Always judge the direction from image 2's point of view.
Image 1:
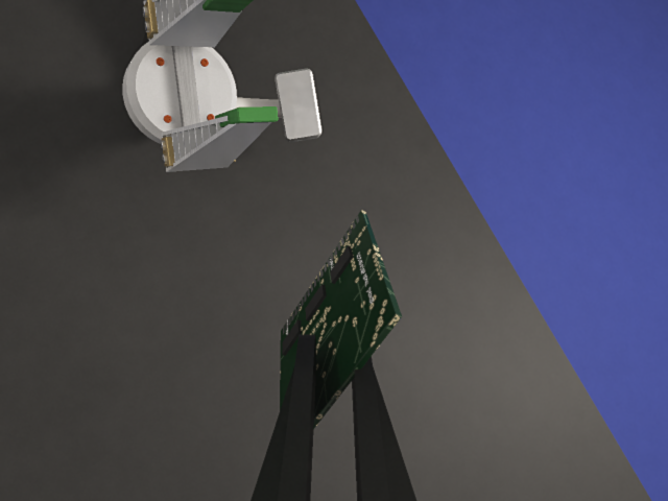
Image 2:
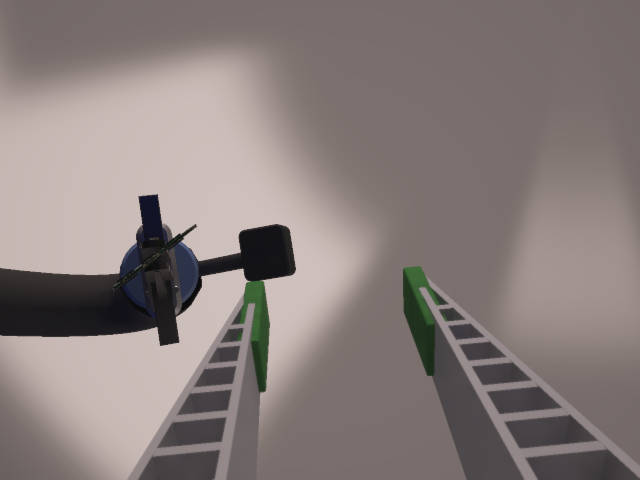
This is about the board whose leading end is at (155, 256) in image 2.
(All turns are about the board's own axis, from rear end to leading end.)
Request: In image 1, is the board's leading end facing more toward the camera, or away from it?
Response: Away

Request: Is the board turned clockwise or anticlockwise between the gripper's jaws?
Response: Anticlockwise
